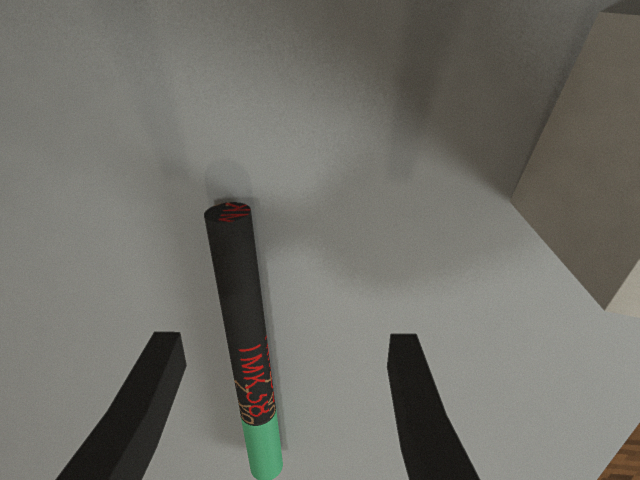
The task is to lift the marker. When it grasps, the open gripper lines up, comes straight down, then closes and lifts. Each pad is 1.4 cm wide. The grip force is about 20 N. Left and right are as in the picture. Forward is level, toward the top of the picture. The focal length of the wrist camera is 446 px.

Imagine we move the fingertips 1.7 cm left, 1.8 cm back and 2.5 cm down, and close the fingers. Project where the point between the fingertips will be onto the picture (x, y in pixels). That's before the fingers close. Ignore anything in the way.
(245, 339)

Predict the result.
The fingers miss it, and close on air.

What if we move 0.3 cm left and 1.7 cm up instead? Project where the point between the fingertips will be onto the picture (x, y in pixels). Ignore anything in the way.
(271, 394)

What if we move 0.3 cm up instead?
(285, 357)

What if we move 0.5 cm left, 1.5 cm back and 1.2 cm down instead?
(275, 358)

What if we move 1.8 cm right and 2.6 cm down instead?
(343, 299)
